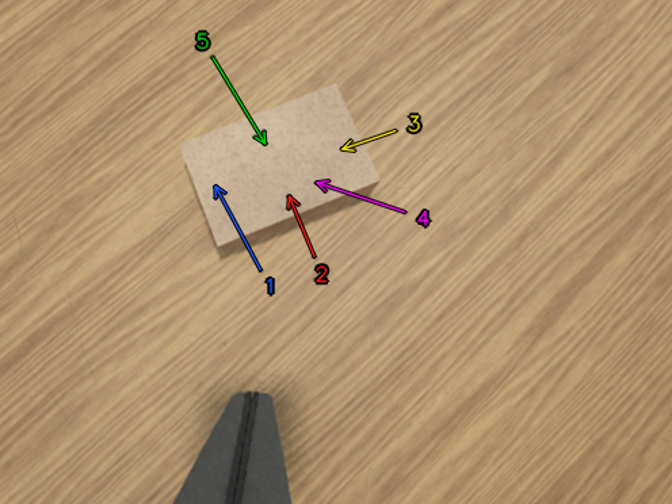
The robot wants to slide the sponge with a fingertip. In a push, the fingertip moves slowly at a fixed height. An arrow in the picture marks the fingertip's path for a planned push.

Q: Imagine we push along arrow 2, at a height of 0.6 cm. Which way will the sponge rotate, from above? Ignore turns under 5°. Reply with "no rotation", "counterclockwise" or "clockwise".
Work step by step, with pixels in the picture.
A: The push goes from [314, 256] to [289, 196].
In the picture, it goes mostly up.
The center of mass is at [279, 168].
The push's line passes through the center of mass.
Pushing up, through the center of mass, slides it with almost no turn.
Answer: no rotation
